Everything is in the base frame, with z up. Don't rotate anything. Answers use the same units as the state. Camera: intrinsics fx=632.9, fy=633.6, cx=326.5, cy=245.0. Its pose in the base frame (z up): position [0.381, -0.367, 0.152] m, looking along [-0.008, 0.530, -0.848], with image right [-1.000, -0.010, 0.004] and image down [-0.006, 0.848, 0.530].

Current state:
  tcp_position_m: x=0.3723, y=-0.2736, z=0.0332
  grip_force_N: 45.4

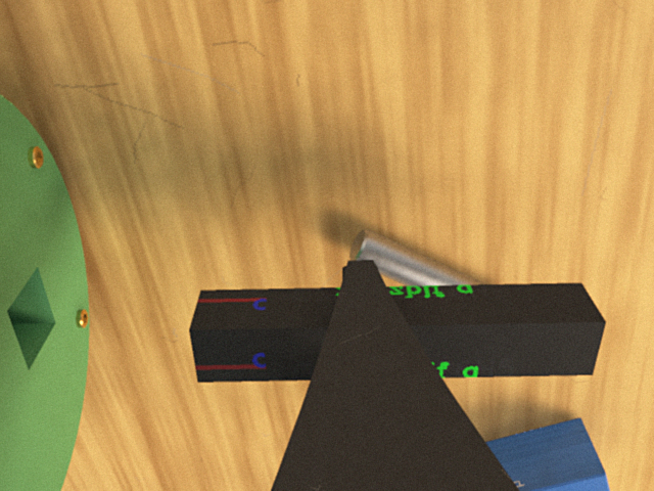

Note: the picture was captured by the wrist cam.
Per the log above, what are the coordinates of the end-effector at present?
x=0.3723, y=-0.2736, z=0.0332
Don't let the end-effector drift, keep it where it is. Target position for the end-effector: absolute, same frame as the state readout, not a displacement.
x=0.3723, y=-0.2736, z=0.0332
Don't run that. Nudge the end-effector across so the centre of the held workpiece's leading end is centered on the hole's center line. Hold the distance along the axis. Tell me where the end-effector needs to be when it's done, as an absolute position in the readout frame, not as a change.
x=0.3724, y=-0.2772, z=0.0301
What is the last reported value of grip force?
45.4 N
